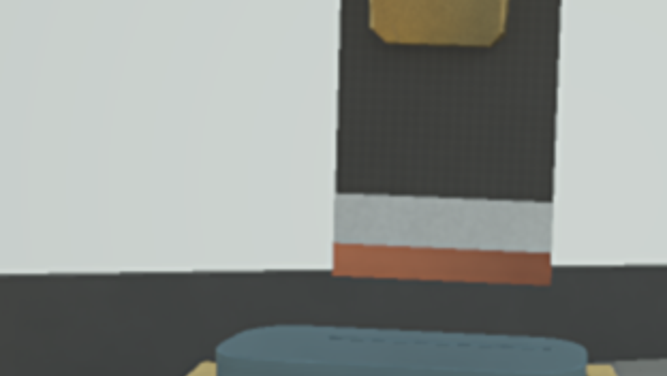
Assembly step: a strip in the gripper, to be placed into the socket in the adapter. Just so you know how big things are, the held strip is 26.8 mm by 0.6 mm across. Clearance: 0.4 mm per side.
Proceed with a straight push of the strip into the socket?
Yes. It's lined up and straight, so slide it straight in.
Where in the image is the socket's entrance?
[439, 342]
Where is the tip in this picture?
[441, 279]
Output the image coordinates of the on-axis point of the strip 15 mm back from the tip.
[445, 157]
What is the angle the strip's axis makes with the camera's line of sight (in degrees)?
81
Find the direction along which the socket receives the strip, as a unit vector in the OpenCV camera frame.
[-0.04, 1.00, 0.06]
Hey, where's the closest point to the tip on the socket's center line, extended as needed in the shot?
[441, 279]
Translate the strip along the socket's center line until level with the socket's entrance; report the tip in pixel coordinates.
[439, 342]
